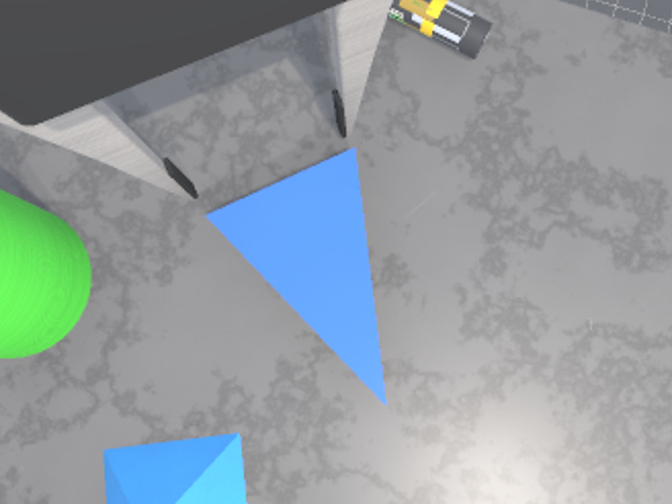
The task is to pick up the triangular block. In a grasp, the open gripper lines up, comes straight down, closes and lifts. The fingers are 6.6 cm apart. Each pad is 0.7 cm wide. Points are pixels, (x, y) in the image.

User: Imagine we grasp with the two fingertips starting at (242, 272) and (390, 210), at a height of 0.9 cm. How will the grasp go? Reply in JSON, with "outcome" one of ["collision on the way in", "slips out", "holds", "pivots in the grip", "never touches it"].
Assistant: {"outcome": "holds"}
